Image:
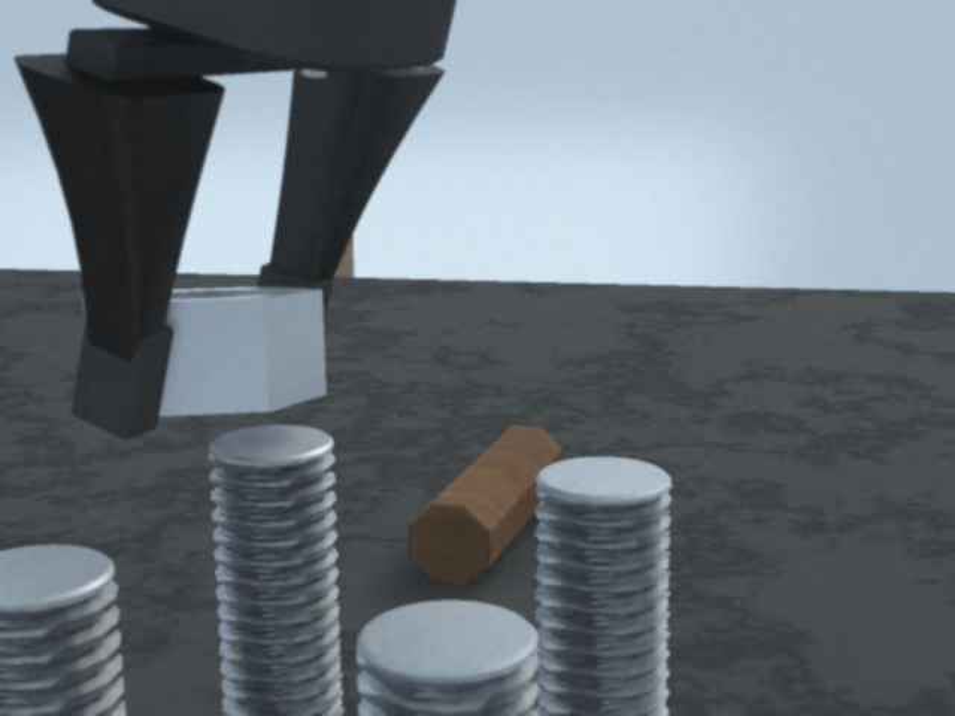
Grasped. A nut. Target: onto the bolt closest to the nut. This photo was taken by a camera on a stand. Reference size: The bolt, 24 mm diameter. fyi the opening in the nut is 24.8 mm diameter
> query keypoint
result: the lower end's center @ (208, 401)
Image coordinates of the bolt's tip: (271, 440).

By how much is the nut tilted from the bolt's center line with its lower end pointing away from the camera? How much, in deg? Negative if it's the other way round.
-6.9
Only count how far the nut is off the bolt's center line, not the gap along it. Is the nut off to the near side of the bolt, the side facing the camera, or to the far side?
far
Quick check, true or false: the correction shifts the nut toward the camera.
True
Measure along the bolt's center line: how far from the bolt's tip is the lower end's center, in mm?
6.2 mm
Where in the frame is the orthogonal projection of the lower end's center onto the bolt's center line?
(270, 408)
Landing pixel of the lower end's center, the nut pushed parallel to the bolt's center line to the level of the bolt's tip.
(210, 433)
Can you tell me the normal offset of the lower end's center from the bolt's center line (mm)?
13.6 mm
